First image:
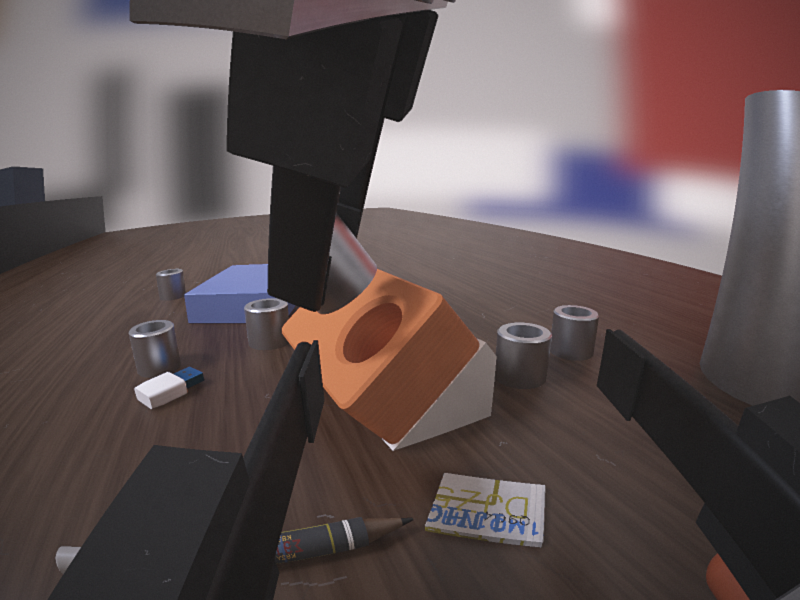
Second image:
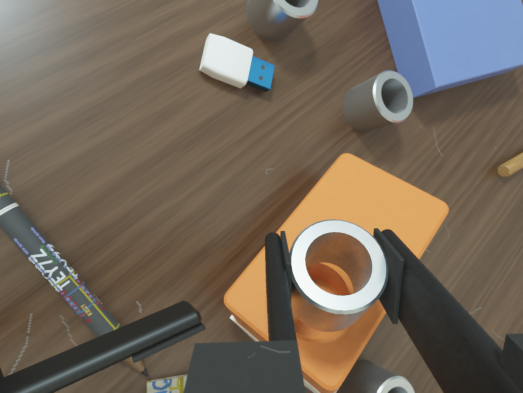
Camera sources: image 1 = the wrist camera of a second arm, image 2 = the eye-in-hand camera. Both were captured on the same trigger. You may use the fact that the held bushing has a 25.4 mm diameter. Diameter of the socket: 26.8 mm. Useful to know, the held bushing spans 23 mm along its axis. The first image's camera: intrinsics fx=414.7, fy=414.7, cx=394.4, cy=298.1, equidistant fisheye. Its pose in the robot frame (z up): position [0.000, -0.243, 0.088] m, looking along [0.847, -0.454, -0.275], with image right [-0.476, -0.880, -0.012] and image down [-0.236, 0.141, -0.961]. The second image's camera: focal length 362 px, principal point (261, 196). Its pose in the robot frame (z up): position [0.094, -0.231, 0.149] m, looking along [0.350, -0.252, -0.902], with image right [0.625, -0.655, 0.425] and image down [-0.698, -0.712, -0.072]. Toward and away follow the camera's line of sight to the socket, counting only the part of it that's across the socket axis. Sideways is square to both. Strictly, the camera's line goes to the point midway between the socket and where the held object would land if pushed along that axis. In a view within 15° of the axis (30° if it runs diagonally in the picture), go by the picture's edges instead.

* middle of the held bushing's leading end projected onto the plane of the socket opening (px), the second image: (323, 303)
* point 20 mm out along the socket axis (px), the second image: (312, 277)
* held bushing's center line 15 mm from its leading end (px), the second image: (333, 272)
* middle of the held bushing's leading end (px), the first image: (345, 287)
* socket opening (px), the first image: (368, 328)
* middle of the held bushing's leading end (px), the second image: (325, 288)
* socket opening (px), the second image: (312, 295)
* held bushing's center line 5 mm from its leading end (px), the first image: (336, 276)

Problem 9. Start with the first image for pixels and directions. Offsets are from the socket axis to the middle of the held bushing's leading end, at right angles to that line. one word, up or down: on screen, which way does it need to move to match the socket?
down

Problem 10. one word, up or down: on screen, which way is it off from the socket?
up

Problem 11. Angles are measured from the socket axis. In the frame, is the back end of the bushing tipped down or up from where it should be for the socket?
up
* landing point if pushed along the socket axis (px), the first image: (376, 318)

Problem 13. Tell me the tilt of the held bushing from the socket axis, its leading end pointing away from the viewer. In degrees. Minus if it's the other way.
-3

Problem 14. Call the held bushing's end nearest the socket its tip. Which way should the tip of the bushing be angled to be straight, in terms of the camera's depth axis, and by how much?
Away from the camera, 3°
